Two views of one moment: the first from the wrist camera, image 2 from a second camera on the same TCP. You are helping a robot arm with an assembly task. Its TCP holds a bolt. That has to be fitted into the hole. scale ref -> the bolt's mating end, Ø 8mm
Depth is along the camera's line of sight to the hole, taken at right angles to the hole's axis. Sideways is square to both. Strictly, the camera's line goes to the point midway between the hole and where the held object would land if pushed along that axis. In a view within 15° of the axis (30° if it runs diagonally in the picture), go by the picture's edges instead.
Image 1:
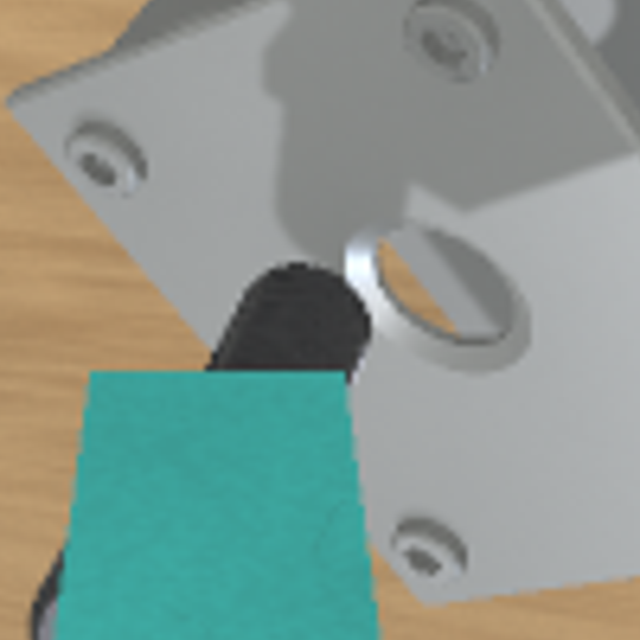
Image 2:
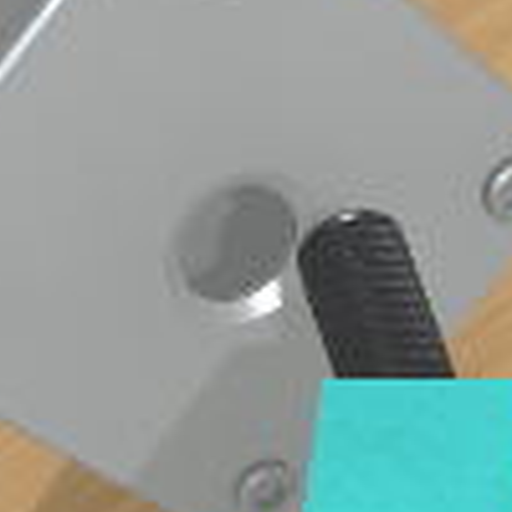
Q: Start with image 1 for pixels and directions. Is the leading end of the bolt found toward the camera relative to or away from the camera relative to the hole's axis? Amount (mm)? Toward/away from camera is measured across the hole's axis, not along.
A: away, 3 mm

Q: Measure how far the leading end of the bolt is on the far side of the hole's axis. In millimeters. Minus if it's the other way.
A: +3

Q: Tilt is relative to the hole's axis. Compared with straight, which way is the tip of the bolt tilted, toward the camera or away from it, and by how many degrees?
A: Away from the camera, 19.4°

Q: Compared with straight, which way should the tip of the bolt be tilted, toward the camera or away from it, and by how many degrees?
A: Toward the camera, 19.4°
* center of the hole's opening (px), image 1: (437, 297)
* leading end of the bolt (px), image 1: (308, 318)
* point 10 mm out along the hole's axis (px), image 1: (358, 416)
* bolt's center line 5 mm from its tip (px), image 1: (285, 365)
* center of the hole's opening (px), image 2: (243, 249)
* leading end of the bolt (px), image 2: (349, 247)
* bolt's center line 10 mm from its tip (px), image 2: (387, 354)
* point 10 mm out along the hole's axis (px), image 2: (306, 317)
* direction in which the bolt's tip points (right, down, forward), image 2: [-0.28, -0.79, 0.55]
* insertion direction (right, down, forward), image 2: [-0.48, -0.54, 0.69]
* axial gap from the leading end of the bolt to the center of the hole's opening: 4 mm
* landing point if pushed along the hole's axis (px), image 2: (320, 218)
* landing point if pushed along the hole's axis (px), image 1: (343, 267)
